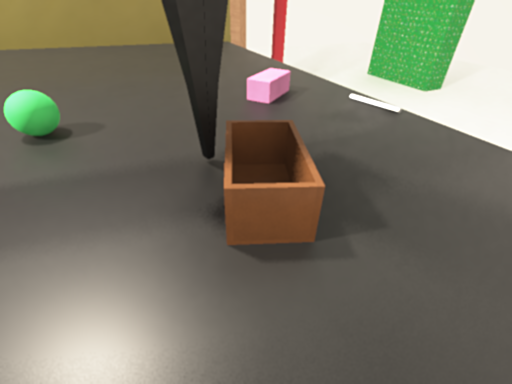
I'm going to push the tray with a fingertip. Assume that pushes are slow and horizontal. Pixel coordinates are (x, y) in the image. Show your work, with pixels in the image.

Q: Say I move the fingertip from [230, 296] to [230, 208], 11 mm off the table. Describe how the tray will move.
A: Center of mass: [264, 178]
Looking along the push, its line passes 24 mm left of the center of mass.
Pushing on the left turns it clockwise.
Answer: It slides, and turns clockwise by about 15° (seen from above).
